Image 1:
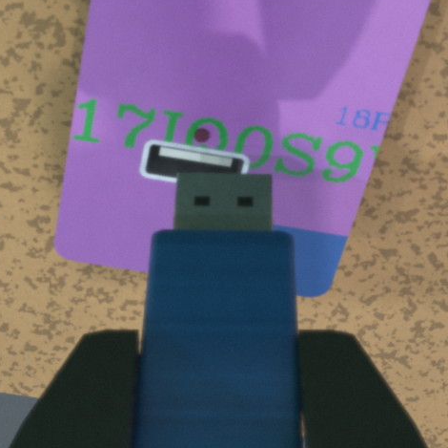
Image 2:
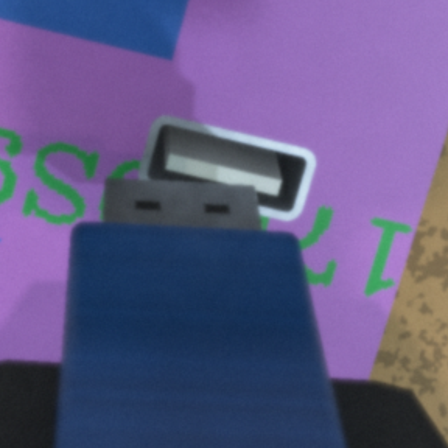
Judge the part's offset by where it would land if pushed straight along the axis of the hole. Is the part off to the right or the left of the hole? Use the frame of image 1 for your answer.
It's off to the right.
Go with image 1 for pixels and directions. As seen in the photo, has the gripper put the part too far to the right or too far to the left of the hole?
It has put it too far to the right.
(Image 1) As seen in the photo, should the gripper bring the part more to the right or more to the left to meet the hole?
It should bring it more to the left.
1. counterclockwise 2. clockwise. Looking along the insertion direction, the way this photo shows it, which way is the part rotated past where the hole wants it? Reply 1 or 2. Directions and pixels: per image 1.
1
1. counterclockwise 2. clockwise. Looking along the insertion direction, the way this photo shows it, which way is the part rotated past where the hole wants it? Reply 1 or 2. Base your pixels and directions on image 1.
1
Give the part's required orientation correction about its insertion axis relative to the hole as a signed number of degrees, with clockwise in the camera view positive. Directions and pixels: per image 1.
11°
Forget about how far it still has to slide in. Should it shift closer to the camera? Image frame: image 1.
No
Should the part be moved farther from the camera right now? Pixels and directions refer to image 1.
Yes
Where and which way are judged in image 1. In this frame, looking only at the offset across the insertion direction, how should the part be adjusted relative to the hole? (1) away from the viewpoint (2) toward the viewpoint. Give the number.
1
